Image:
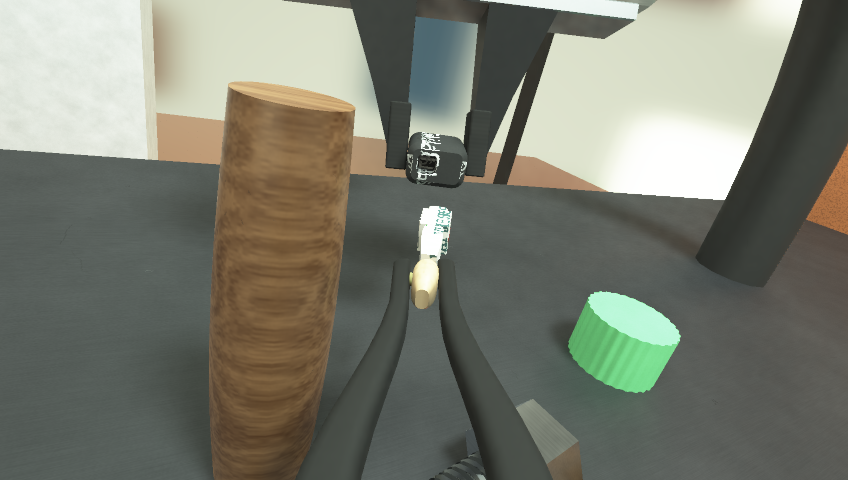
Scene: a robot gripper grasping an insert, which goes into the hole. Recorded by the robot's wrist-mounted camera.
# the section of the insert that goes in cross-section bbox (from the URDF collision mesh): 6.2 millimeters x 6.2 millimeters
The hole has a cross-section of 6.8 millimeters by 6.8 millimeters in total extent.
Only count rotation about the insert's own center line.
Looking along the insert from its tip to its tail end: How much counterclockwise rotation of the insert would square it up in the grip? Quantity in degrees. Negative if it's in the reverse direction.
-5
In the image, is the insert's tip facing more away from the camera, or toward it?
away
